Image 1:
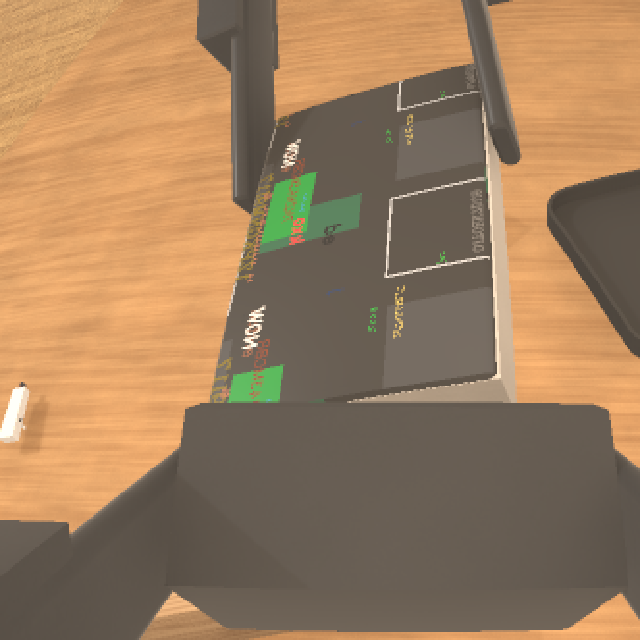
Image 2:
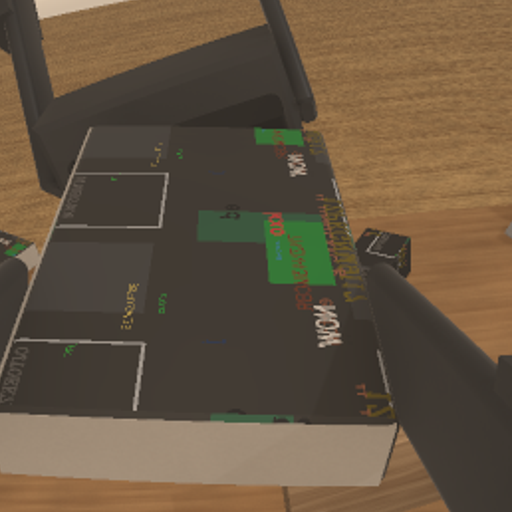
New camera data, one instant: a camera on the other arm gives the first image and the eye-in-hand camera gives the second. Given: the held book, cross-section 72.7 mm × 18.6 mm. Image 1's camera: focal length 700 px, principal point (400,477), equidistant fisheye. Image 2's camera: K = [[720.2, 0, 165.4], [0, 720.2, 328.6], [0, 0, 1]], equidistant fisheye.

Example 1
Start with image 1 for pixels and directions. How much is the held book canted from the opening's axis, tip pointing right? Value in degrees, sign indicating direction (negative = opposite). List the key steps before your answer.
Tip at (352,421)
50 mm back along its center line: (367,260)
If it were straight, that would be at (359,252)
The difference has a component of 7.9 px right
At about 3.77 px/mm, that's 7.9 / 3.77 = 2.1 mm
Its back end leans asin(2.1 / 50) = 2° that way, so its tip points left
=> -2

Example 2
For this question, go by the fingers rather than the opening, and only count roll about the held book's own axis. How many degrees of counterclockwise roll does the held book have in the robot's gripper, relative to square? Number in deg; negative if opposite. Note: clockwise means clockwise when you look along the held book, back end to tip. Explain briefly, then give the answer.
Across its tip, its midline runs from (222,442) to (507,399)
Square in the fingers, that would run from (222,442) to (506,399)
So it's rolled about 0°
=> 0

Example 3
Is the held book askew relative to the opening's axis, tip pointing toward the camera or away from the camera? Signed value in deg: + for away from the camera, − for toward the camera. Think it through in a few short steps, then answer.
Tip at (352,421)
50 mm back along its center line: (367,260)
If it were straight, that would be at (359,252)
The difference has a component of 8.1 px away from the camera
At about 2.35 px/mm, that's 8.1 / 2.35 = 3.4 mm
Its back end leans asin(3.4 / 50) = 4° that way, so its tip points toward the camera
=> -4

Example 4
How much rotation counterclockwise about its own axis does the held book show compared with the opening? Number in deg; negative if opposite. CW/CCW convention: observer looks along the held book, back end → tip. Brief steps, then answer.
Across its tip, its midline runs from (222,442) to (507,399)
Matched to the opening, that would run from (202,417) to (508,427)
So it's rolled about 20° clockwise
=> -20

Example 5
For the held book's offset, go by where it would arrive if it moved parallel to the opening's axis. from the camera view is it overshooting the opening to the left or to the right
to the left

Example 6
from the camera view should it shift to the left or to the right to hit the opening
to the right
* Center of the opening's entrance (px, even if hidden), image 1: (393,446)
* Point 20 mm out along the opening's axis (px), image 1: (393,369)
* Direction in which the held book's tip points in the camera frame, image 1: [-0.04, 0.90, -0.43]
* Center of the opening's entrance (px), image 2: (178,153)
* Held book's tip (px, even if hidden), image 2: (206,152)
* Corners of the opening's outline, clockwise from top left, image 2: (63,163), (277,91), (295,146), (87,213)
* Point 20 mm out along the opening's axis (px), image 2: (175,176)
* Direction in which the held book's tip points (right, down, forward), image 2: [0.07, -0.63, 0.77]
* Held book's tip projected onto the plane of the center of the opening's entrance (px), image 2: (206,145)
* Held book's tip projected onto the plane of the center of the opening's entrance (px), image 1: (352,447)

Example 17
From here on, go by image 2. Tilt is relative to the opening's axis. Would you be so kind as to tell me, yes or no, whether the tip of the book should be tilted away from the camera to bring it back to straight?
Yes

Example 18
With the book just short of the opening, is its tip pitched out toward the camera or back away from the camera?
Out toward the camera
